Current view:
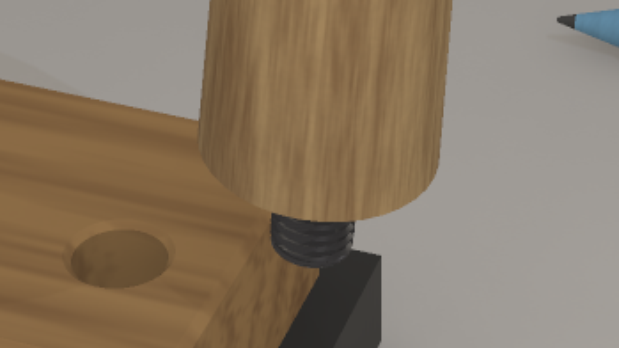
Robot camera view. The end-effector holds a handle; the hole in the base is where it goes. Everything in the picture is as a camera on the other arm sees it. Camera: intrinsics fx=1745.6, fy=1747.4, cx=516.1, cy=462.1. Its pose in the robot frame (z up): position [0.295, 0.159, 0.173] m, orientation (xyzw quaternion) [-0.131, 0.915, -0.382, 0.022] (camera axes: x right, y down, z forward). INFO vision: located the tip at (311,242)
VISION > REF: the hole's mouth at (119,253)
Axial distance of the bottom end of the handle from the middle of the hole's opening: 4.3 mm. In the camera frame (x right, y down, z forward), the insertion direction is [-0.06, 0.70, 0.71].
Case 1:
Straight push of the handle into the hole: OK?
Not yet. Swing the handle's top 5° to the left and 3° further from the camera, pivoting on its tip. Shift the handle 22.7 mm to the left and 5.6 mm further from the camera. Then push it straight in.

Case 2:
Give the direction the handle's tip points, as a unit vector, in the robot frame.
[0.10, -0.01, -1.00]

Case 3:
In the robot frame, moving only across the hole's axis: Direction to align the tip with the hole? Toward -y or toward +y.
+y

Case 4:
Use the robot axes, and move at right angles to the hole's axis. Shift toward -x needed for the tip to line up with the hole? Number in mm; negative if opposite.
-23.0

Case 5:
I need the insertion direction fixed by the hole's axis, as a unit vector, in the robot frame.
[0.00, 0.00, -1.00]
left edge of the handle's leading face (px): (270,242)
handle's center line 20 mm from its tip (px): (323,104)
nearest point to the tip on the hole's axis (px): (115,224)
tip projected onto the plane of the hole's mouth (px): (312,270)
